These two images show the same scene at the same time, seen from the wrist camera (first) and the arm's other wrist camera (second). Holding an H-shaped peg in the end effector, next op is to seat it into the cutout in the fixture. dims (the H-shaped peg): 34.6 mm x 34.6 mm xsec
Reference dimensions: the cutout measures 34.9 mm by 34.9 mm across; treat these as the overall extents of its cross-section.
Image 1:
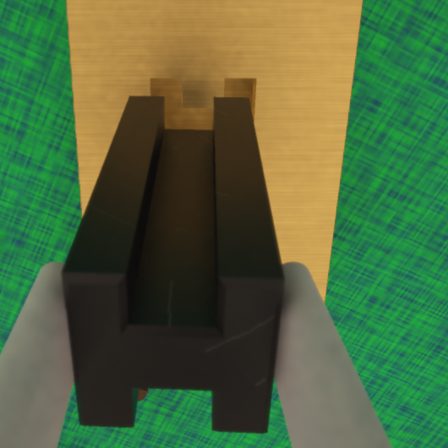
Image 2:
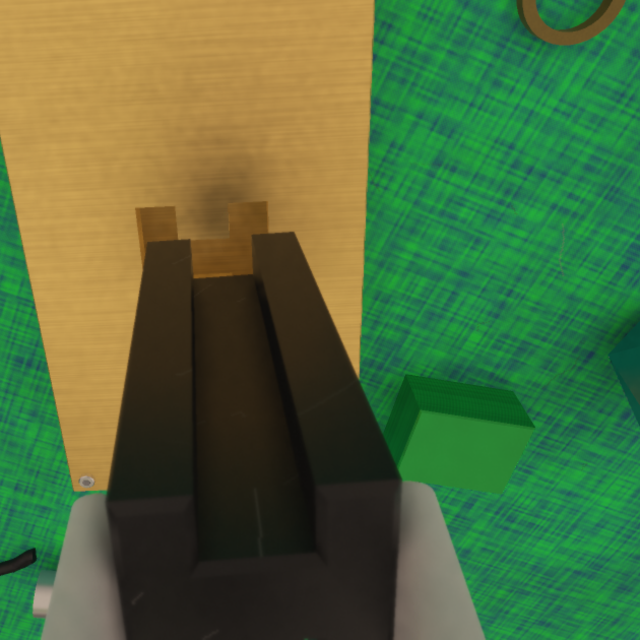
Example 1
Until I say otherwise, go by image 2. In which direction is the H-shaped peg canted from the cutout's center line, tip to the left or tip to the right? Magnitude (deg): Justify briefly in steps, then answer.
Tip at (224, 300)
50 mm back along its center line: (238, 422)
If it were straight, that would be at (225, 441)
The difference has a component of 12.9 px to the right
At about 5.61 px/mm, that's 12.9 / 5.61 = 2.3 mm
Its back end leans asin(2.3 / 50) = 3° that way, so its tip points to the left
Answer: 3 deg left
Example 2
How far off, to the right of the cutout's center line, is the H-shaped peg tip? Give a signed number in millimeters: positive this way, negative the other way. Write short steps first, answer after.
Tip at (224, 300), cutout at (205, 263)
Gap along the axis ≈ 20.8 mm
Pushed straight in, it lands at (224, 262)
Its miss has a component of 18.8 px to the right
Scale that way ≈ 3.66 px/mm
Offset = 18.8 / 3.66 = 5.1 mm
Answer: 5.1
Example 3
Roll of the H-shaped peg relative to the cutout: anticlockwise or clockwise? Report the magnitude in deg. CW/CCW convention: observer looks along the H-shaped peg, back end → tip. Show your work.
Across its tip, its midline runs from (159, 305) to (289, 296)
Matched to the cutout, that would run from (159, 305) to (289, 296)
So it's rolled about 0°
Answer: 0 deg
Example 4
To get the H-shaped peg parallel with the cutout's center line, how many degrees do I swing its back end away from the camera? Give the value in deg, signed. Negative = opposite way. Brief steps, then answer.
If it were straight, the H-shaped peg would be seen about 30° from end-on
It's seen about 26° from end-on
Its back end leans 30 - 26 = 4° nearer to the camera, so its tip points further from the camera
Answer: 4
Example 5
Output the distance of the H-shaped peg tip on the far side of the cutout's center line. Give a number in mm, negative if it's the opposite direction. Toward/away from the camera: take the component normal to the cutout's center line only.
-0.5
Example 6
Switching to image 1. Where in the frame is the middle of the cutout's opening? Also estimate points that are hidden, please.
(202, 129)
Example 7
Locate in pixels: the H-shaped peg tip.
(188, 149)
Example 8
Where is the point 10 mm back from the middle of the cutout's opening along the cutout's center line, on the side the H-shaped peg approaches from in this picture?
(203, 138)
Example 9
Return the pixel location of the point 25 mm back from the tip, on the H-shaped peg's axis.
(185, 187)
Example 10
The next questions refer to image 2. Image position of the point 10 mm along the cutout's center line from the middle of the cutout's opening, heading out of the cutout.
(204, 281)
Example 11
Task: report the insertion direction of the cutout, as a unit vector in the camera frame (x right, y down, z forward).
[0.00, -0.44, 0.90]
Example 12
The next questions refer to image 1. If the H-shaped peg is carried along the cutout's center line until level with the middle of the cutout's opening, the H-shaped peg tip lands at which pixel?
(187, 129)
